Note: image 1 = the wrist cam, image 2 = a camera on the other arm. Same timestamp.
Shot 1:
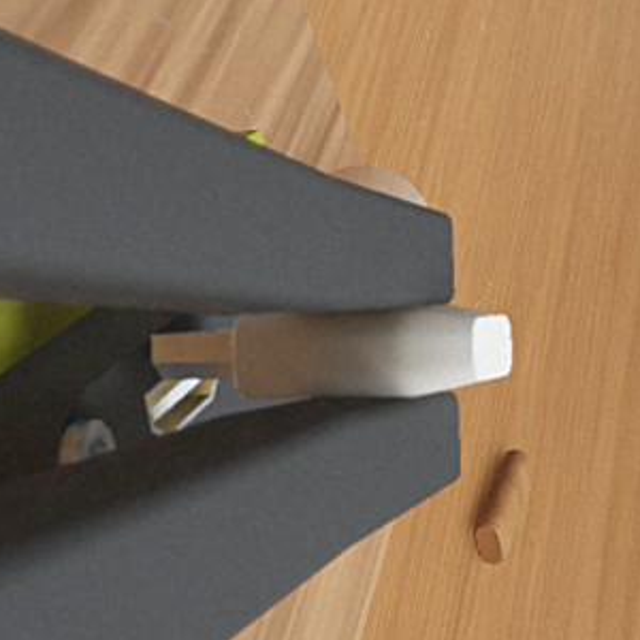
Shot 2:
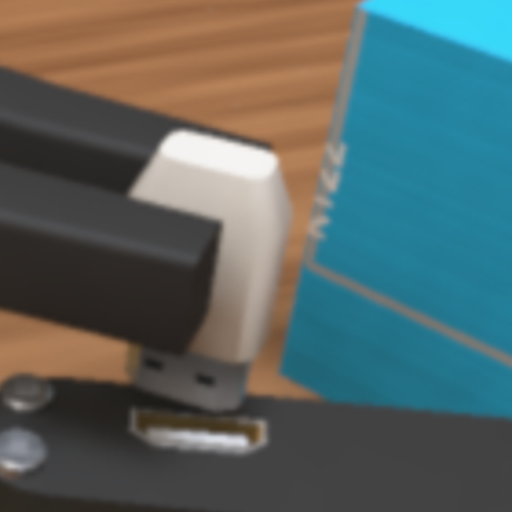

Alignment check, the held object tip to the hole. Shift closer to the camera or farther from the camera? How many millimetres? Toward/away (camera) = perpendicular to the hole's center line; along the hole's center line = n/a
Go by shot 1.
3.8 mm farther
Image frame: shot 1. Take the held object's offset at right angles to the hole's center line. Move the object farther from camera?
Yes
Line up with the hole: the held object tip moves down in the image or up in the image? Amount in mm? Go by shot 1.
3.8 mm down
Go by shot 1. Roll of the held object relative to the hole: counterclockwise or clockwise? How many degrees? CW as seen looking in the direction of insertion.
19° clockwise
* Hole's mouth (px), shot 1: [185, 392]
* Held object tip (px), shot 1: [185, 355]
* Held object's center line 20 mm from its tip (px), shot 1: [372, 350]
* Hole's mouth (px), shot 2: [197, 431]
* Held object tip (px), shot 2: [181, 389]
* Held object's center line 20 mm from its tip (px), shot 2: [203, 250]
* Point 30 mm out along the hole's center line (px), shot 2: [234, 216]
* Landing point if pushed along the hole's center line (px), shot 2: [179, 402]
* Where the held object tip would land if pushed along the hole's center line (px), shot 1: [166, 355]
